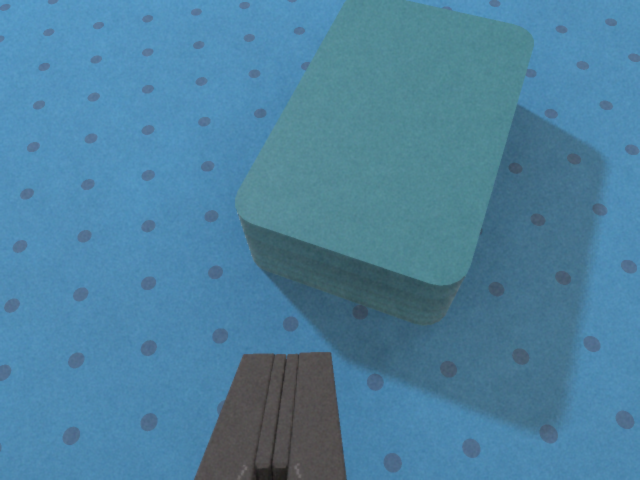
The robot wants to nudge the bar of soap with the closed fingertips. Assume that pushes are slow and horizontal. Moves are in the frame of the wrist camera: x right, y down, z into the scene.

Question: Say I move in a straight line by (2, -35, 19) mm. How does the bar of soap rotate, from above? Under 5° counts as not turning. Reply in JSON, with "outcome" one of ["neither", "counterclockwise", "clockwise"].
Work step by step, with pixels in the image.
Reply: The push goes from (288, 383) to (301, 220).
In the image, it goes mostly up.
The center of mass is at (392, 144). Projected to the push's height, it's at (394, 129).
The push's line passes left of the center of mass.
Pushing up, left of the center of mass, turns it clockwise.
Answer: {"outcome": "clockwise"}

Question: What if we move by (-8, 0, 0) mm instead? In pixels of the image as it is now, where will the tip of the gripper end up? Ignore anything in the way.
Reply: (250, 383)

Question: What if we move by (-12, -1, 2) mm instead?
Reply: (234, 375)

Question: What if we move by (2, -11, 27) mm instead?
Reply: (302, 314)

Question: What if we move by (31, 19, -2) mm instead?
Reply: (436, 474)
